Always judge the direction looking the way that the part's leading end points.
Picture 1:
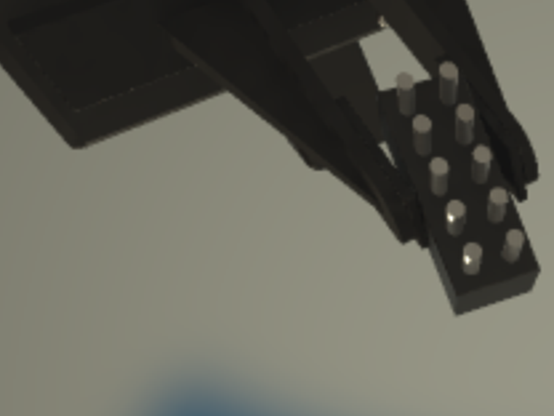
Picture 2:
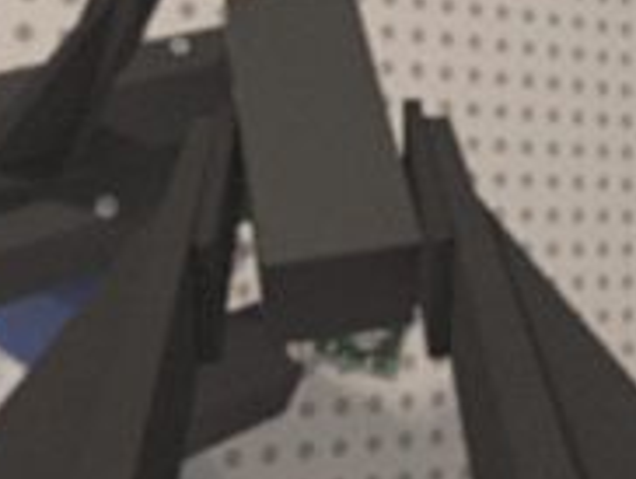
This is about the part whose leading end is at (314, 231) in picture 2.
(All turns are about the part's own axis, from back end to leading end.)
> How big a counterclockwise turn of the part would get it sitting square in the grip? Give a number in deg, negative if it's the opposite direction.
-9
